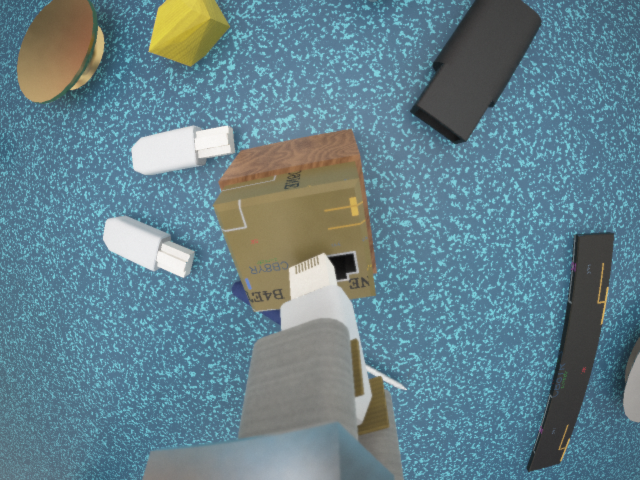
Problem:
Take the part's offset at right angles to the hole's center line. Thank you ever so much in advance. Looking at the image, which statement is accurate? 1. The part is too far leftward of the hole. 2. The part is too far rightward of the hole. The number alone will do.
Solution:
1
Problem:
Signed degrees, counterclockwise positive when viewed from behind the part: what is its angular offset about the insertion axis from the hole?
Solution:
+16
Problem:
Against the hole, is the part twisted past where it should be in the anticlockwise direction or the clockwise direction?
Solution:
anticlockwise
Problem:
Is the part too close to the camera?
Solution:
Yes.
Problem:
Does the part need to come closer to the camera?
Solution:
No.
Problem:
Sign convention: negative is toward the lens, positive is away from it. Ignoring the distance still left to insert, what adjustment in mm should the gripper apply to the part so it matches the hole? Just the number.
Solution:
1.8
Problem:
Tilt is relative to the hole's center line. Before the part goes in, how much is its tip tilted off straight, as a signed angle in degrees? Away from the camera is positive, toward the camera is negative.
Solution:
-9°
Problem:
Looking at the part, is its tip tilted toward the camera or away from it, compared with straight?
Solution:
toward
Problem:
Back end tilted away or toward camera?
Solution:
away
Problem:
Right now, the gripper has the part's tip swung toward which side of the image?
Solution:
Left
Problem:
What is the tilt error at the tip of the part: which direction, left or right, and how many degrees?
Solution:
Left, 7°
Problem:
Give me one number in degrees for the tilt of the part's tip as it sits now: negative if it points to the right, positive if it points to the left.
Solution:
+7°
